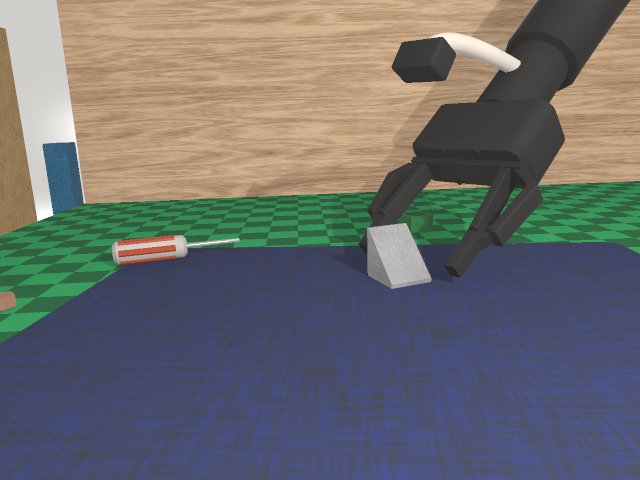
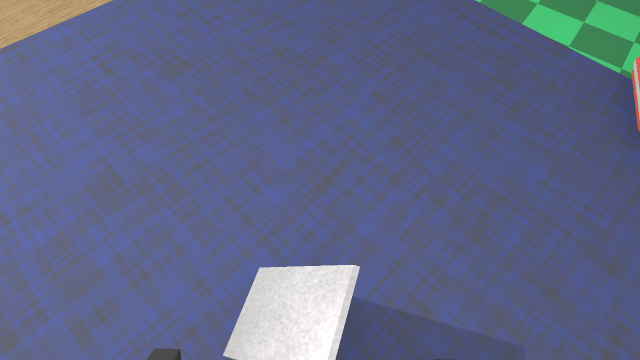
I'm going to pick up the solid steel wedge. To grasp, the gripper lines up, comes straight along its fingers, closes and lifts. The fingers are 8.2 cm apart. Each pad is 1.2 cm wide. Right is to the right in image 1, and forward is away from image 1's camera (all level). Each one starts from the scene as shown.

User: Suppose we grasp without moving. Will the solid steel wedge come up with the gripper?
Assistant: No

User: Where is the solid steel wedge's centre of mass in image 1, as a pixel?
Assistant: [395, 259]

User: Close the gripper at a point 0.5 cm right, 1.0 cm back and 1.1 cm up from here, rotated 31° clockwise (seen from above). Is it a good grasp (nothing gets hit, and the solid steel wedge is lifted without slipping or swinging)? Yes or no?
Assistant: No

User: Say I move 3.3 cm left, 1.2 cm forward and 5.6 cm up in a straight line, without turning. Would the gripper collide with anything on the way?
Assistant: No

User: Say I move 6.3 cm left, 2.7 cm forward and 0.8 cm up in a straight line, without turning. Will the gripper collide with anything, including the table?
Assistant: Yes
